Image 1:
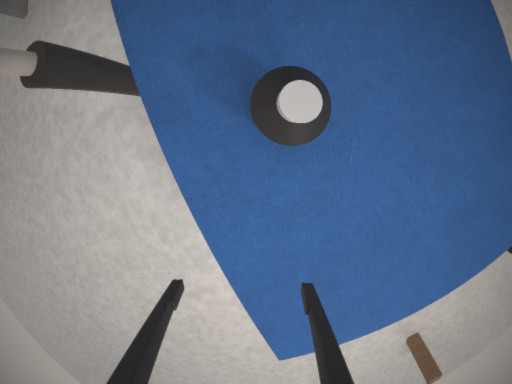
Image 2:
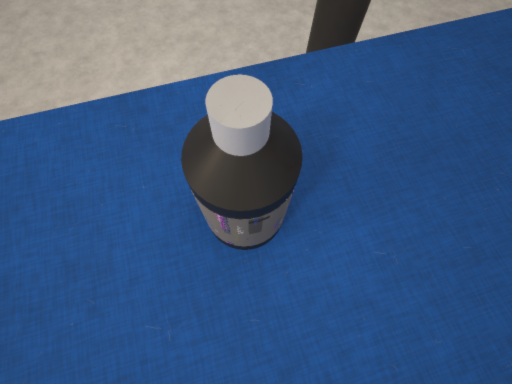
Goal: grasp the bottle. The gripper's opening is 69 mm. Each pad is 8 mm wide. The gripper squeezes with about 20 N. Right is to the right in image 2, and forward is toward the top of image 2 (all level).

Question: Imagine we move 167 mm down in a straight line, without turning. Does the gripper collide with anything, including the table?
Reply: Yes.
